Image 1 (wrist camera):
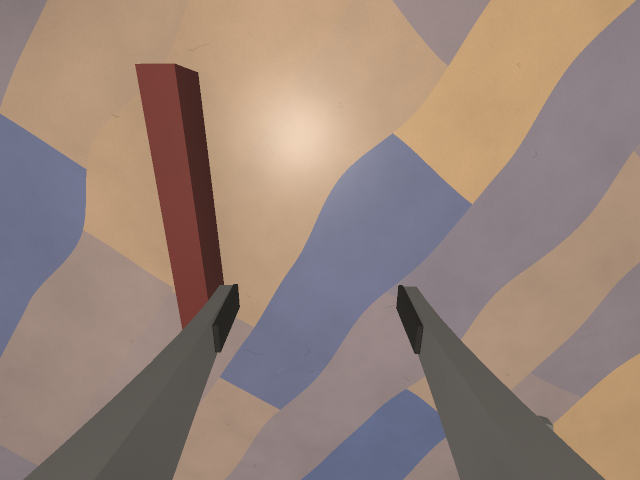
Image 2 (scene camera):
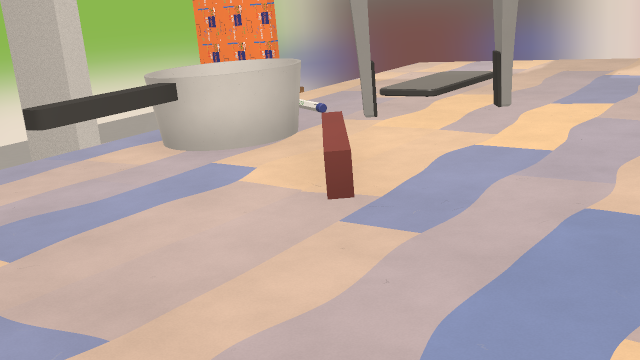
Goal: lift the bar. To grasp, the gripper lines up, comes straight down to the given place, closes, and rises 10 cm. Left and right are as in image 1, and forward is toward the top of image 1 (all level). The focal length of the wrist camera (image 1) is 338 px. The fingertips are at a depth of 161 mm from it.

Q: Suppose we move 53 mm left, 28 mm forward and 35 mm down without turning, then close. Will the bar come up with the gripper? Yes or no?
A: Yes

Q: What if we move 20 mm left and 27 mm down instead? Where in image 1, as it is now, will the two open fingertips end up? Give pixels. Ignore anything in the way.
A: (214, 271) and (350, 272)
